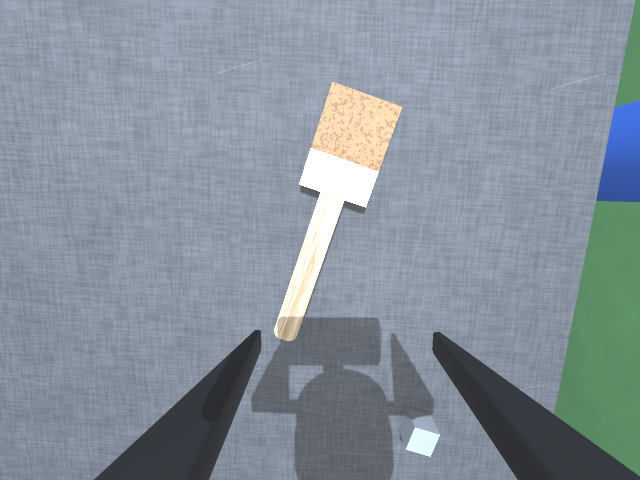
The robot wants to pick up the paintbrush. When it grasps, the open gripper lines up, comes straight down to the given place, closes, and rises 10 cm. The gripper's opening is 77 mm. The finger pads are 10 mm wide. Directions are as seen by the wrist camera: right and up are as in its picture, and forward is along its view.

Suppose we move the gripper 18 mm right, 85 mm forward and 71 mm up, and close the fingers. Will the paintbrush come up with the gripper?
Yes.

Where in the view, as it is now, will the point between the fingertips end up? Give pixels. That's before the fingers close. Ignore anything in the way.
(360, 205)

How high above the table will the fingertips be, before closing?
2 mm
